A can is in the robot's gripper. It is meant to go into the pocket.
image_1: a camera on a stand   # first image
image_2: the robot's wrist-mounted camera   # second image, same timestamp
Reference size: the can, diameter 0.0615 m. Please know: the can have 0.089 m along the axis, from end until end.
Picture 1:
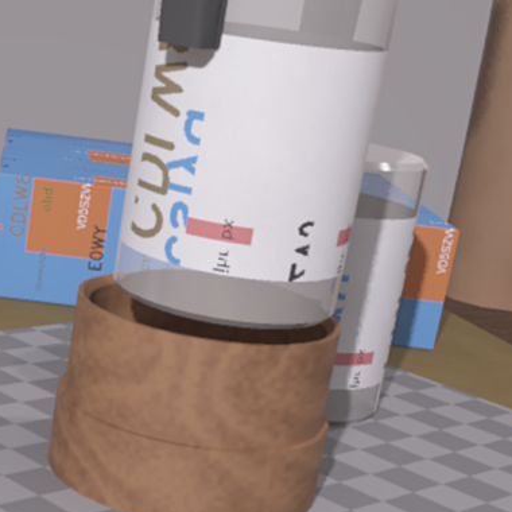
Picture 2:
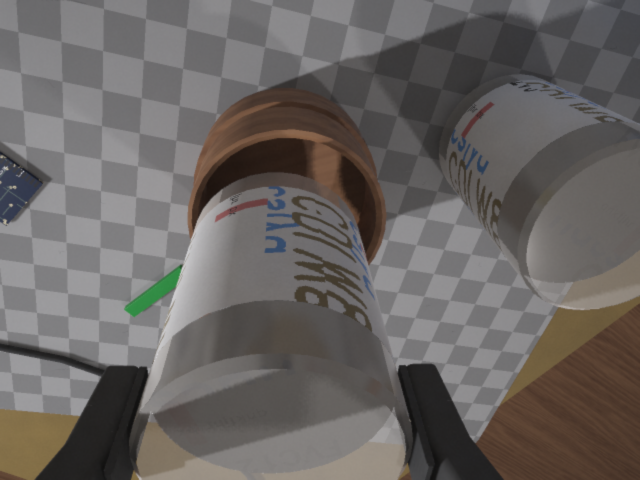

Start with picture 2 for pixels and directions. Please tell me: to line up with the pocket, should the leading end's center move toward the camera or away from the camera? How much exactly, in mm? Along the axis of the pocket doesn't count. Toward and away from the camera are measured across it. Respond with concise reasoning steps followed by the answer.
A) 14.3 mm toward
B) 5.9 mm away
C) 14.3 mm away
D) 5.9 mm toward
Picture 2: leading end at (277, 246), pocket at (288, 226)
Picture 1: leading end at (222, 297), pocket at (208, 306)
Let g be the gap along the axis, d the offset away from picture 2's camera, and s the offset to the right in picture 2
s ≈ -4.2 mm
In picture 2 it looks 7.4 mm out along the axis: 0.48 g + 0.88 d + 0.02 s = 7.4
In picture 1 it looks 3.1 mm out along the axis: 0.97 g - 0.11 d + 0.21 s = 3.1
Solving: g = 4.8 mm, d = 5.9 mm
Answer: D
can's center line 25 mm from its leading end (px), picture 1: (237, 208)
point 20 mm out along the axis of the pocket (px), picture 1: (220, 237)
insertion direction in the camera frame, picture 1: [-0.12, 0.94, 0.32]
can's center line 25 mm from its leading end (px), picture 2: (277, 286)
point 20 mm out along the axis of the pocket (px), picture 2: (289, 254)
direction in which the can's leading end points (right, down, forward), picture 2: [-0.07, -0.52, 0.85]
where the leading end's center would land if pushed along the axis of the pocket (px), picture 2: (277, 239)
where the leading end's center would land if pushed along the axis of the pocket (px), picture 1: (219, 313)
